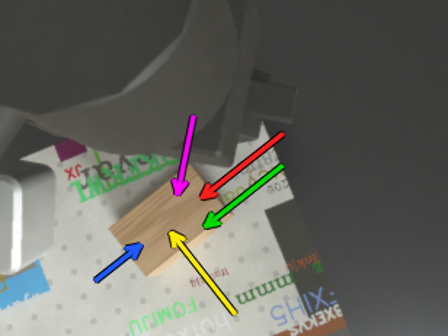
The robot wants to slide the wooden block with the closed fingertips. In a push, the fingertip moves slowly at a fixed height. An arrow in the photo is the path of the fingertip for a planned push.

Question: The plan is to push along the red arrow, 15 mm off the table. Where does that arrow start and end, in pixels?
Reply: From (282, 134) to (202, 197)

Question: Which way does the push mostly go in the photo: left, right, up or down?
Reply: left

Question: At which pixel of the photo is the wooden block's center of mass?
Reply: (173, 221)

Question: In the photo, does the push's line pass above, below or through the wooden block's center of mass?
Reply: Through it

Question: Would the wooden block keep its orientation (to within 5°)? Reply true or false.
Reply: true
